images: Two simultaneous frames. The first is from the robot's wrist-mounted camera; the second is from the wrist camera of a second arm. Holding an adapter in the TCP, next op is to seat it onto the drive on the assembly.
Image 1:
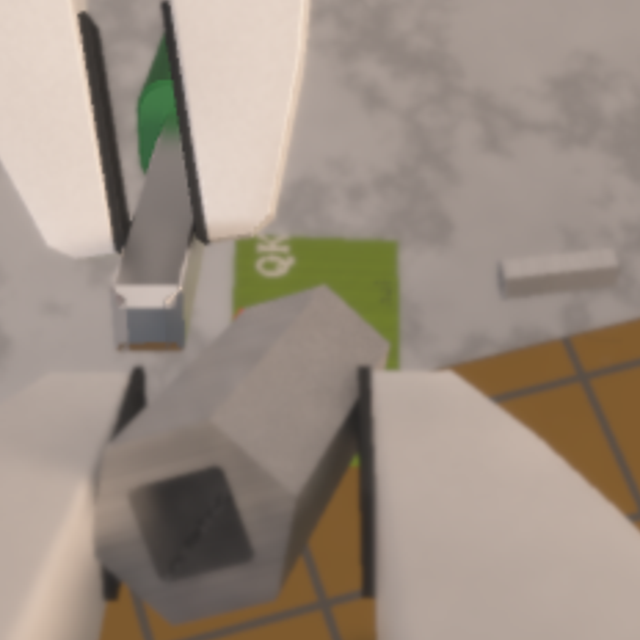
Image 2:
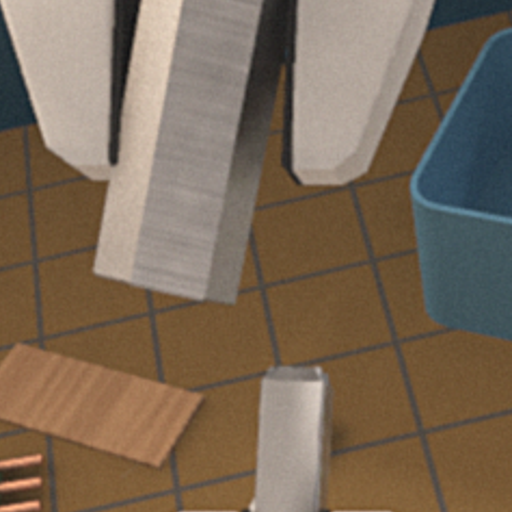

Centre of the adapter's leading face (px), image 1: [309, 365]
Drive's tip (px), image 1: [146, 325]
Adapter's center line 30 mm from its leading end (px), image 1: [221, 484]
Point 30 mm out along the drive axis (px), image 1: [104, 488]
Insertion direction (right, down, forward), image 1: [-0.03, -0.47, 0.88]
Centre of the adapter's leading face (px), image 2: [164, 291]
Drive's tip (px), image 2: [299, 369]
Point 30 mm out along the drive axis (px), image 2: [315, 65]
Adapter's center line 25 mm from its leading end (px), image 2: [212, 35]
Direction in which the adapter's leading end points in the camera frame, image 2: [-0.22, 0.96, 0.19]
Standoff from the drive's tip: 7.4 mm
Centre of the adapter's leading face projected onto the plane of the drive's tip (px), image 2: [160, 365]
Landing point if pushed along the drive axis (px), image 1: [311, 331]
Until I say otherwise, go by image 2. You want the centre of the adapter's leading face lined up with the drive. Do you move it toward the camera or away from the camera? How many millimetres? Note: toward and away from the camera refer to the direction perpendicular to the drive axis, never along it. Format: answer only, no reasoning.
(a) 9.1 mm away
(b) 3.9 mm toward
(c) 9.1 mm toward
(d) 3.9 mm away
b
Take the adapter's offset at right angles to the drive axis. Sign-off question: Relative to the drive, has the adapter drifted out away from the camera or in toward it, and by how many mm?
Out away from the camera, 3.9 mm
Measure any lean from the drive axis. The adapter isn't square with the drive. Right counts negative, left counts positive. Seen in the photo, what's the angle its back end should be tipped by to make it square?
8°
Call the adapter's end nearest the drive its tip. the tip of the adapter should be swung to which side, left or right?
right
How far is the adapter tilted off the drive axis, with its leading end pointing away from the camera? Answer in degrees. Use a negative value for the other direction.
11
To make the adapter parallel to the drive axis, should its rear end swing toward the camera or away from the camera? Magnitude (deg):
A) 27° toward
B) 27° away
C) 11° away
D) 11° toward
C
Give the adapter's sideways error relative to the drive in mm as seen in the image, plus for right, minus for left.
-13.9 mm
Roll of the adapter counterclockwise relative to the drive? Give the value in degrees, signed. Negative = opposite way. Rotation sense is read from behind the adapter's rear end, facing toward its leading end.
19
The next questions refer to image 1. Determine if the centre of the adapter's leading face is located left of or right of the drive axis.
Right
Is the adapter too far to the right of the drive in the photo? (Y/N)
Y
